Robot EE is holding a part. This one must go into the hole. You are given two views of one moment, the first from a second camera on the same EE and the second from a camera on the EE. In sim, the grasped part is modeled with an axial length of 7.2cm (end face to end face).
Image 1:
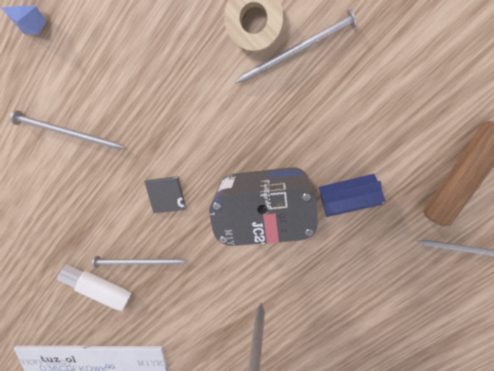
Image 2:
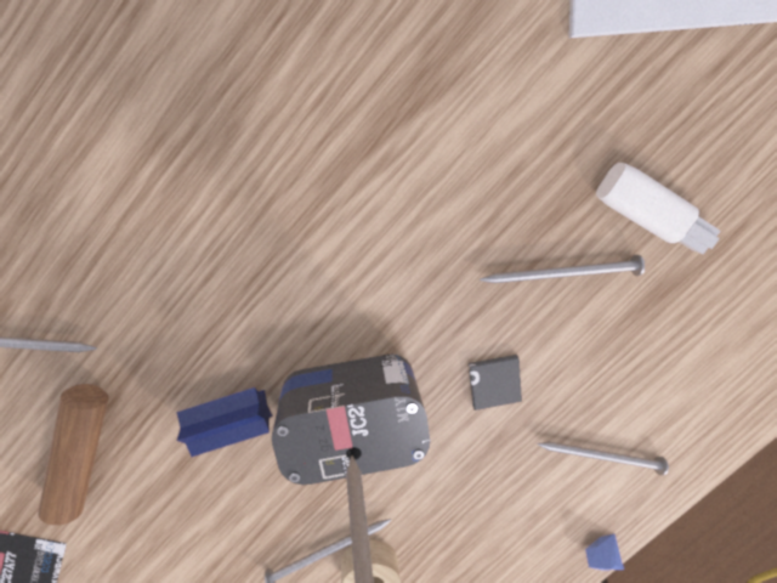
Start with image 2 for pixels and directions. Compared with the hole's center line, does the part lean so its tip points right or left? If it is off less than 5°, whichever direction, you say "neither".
neither
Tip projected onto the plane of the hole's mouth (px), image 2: (349, 387)
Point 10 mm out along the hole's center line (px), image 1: (262, 218)
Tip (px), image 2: (351, 456)
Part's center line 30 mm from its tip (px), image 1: (255, 352)
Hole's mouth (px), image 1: (262, 209)
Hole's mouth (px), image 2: (353, 453)
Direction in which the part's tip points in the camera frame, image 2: [-0.14, -0.43, 0.89]
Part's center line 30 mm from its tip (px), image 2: (360, 548)
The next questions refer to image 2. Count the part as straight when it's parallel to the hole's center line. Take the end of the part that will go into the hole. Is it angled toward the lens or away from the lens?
Toward the lens
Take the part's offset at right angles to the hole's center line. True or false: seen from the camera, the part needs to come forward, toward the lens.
False
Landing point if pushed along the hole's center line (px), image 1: (263, 254)
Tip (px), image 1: (261, 303)
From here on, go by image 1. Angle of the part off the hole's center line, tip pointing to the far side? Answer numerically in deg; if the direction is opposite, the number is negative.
6
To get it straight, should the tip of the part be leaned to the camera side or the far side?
Lean it 6° to the camera side.
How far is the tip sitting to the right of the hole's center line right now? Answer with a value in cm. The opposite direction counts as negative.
0.17
